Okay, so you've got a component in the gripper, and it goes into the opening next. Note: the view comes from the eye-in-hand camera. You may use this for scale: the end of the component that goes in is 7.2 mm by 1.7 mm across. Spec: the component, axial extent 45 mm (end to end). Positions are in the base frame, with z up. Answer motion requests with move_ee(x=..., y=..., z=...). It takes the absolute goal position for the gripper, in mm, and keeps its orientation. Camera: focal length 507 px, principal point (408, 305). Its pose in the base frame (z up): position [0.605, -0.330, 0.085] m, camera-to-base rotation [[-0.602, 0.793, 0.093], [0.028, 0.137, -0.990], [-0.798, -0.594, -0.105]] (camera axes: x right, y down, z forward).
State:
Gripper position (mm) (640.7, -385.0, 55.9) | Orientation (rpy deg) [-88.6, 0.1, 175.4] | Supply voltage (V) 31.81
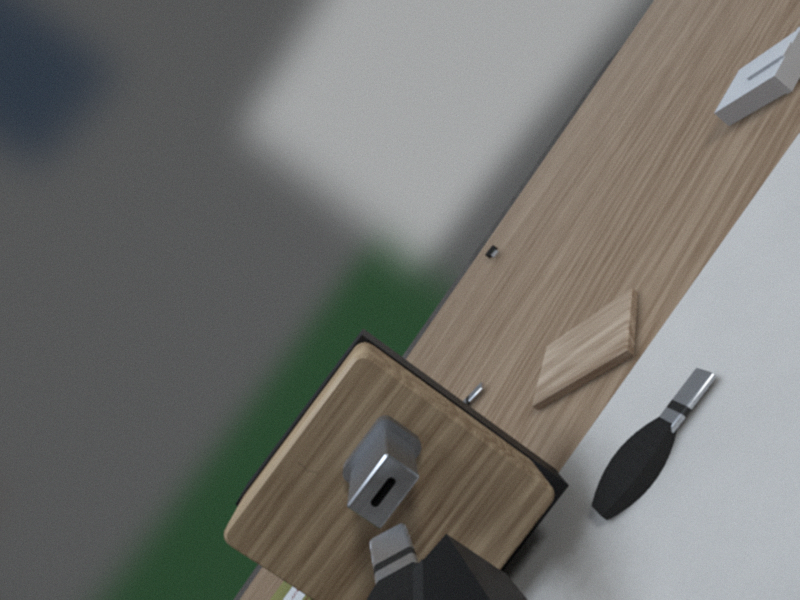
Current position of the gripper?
(640.7, -385.0, 55.9)

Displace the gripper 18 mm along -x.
move_ee(x=622.7, y=-385.0, z=55.9)
